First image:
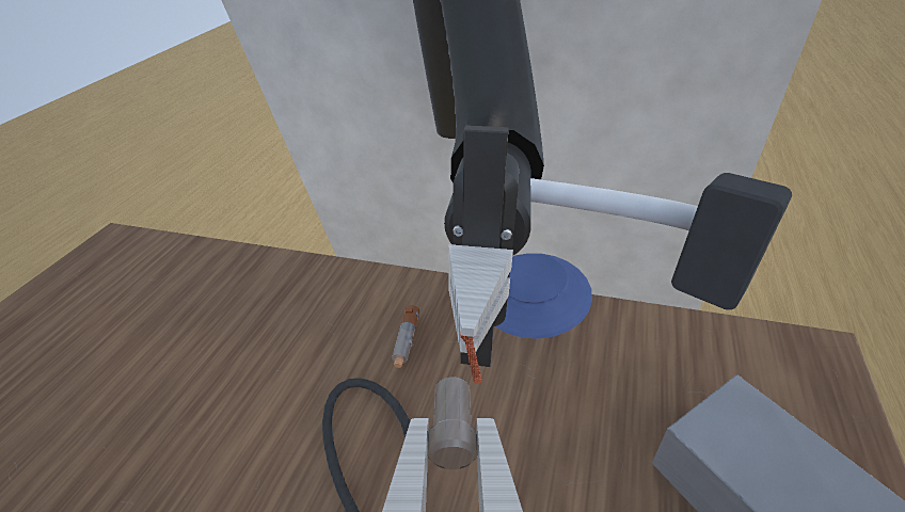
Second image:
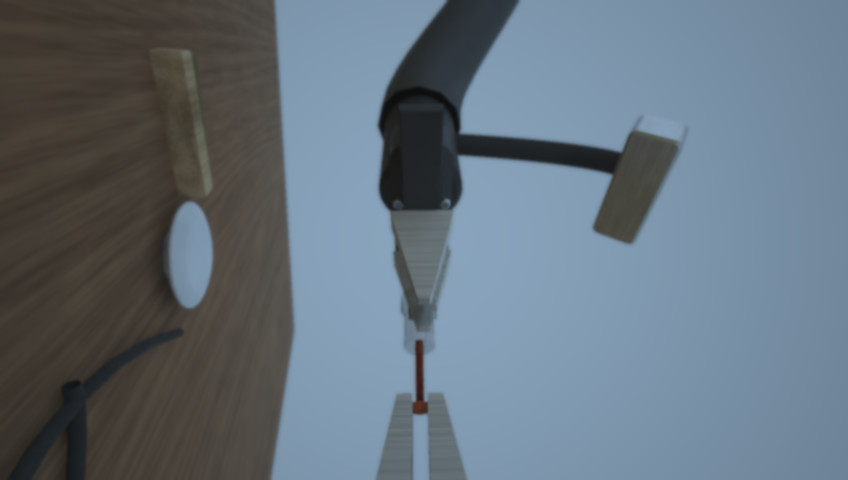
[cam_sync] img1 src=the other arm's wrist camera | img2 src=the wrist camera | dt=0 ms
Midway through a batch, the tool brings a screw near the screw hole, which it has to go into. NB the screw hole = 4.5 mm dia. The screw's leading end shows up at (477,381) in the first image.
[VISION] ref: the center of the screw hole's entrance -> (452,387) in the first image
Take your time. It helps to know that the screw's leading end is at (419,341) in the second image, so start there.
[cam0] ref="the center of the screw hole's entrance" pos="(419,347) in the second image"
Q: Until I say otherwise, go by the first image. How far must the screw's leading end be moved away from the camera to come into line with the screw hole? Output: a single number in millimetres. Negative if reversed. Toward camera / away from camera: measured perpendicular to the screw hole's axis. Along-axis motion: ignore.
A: -0.4
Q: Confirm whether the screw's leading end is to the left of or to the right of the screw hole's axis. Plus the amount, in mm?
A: Right, 8.4 mm
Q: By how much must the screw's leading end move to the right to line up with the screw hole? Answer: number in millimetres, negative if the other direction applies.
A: -8.4
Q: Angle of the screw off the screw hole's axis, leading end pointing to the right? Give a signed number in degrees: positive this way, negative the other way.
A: 7
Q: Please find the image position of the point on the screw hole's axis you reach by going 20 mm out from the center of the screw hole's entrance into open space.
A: (452,342)
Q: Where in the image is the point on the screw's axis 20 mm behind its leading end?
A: (468,338)
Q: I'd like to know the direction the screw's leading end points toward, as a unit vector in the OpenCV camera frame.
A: [0.13, 0.56, -0.82]
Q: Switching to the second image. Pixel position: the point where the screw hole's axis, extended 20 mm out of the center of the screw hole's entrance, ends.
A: (420,401)
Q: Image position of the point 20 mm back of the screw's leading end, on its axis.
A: (420,401)
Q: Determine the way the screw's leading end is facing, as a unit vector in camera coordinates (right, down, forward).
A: [-0.02, -0.77, 0.63]
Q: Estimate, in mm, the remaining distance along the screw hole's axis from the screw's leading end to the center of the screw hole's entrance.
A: 2.5 mm
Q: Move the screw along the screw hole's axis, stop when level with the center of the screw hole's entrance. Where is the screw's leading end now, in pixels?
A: (419,334)
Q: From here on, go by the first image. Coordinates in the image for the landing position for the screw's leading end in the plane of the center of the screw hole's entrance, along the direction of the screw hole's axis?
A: (478,387)
